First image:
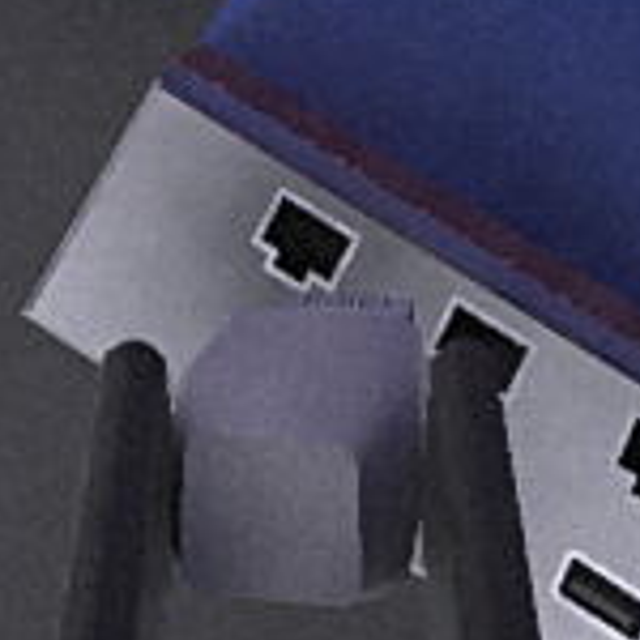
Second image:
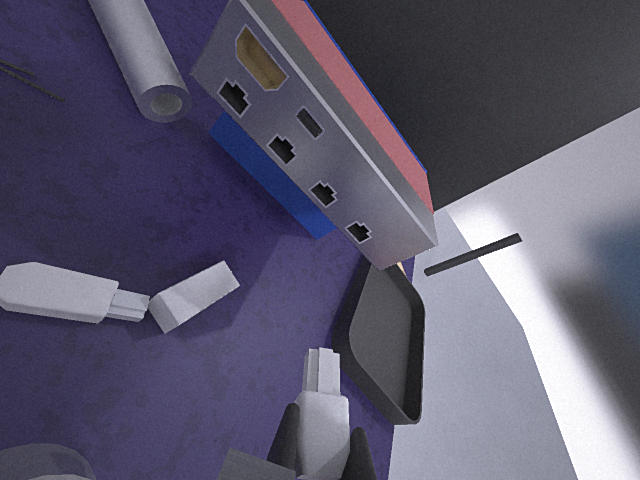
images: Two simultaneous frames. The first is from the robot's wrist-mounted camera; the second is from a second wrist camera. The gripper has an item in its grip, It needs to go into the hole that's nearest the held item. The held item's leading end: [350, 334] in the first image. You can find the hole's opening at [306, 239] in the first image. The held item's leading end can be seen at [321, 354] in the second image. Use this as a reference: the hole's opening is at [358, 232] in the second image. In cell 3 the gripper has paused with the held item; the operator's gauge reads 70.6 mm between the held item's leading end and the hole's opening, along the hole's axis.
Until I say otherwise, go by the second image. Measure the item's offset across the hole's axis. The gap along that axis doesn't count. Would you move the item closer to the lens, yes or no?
Yes
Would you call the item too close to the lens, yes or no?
No
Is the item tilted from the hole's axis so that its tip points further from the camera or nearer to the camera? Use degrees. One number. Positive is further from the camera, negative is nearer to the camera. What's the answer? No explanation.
-1
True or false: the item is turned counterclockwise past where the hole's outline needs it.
True
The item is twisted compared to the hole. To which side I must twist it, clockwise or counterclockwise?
Clockwise
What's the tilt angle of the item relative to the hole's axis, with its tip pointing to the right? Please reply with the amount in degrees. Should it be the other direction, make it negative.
-11
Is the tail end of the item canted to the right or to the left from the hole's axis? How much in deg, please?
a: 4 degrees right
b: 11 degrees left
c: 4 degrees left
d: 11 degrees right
d
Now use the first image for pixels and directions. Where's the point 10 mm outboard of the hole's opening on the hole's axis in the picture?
[306, 254]
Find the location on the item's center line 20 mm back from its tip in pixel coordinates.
[311, 422]
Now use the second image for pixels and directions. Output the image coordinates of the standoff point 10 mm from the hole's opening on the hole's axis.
[356, 243]
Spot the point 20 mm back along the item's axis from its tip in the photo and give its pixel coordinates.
[320, 416]
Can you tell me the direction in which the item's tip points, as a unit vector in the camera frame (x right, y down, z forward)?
[0.03, -0.66, 0.75]
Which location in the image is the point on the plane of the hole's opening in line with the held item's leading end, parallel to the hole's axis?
[348, 238]
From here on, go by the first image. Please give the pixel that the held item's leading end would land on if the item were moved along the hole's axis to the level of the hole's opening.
[329, 193]
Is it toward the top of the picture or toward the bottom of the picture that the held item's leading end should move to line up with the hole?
Down
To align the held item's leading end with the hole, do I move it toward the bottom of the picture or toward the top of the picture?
Down
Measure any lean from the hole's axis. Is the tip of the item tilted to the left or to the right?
The tip is tilted to the right.
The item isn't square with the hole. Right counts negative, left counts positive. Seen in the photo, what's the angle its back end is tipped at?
11°
